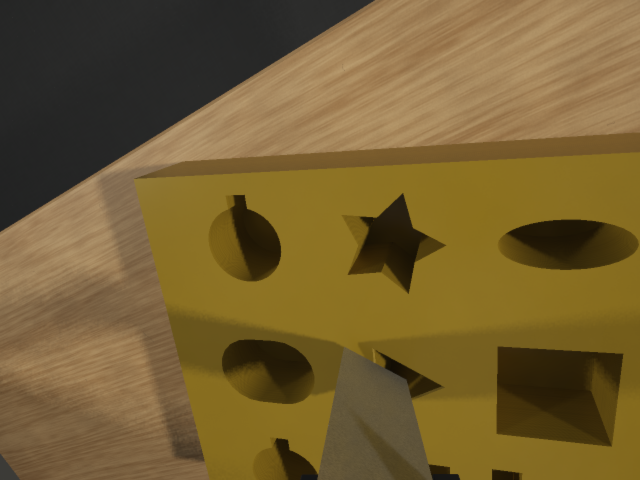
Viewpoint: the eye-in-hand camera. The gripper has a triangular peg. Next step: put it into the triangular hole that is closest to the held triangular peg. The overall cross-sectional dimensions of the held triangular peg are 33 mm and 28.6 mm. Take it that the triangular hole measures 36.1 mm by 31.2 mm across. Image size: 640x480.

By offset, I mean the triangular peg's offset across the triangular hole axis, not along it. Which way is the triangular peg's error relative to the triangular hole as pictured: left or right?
Left

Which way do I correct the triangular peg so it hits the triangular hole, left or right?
right

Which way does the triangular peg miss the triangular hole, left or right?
left

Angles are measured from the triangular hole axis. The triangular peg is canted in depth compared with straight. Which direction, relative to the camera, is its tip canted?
Away from the camera

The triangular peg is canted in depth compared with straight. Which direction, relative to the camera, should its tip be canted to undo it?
Toward the camera

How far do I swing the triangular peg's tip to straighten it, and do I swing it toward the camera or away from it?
21.7°, toward the camera

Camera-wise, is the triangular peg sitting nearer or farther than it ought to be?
nearer

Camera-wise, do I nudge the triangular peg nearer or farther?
farther

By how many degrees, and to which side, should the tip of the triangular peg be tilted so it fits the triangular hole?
6.5° to the right

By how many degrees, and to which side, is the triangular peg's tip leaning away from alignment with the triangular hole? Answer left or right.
6.5 degrees, left

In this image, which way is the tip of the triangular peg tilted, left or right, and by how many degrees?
Left, 6.5 degrees
